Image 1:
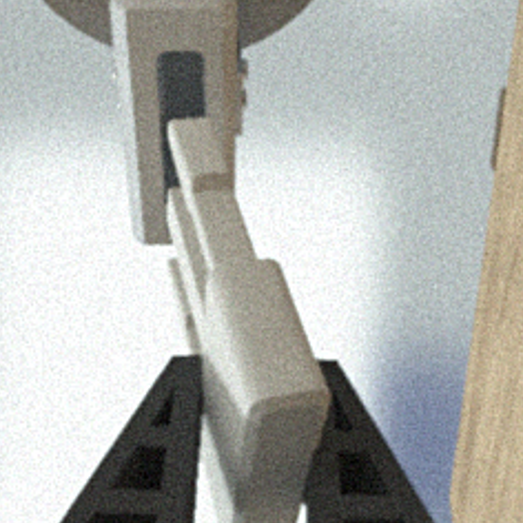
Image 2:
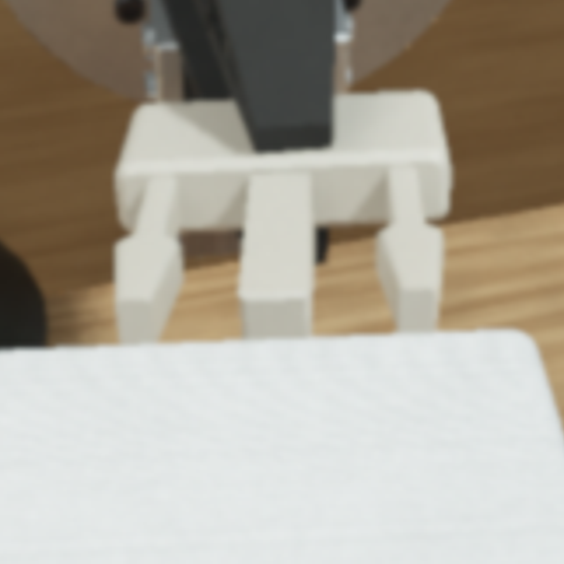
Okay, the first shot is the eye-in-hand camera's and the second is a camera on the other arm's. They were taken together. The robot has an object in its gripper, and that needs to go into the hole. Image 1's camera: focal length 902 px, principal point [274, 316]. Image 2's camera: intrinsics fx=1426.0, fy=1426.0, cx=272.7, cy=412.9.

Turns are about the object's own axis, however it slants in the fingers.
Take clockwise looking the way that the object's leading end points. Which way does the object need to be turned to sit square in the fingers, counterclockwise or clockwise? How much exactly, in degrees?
Counterclockwise, 4.2°
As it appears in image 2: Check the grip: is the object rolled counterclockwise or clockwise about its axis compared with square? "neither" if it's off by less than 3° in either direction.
Counterclockwise
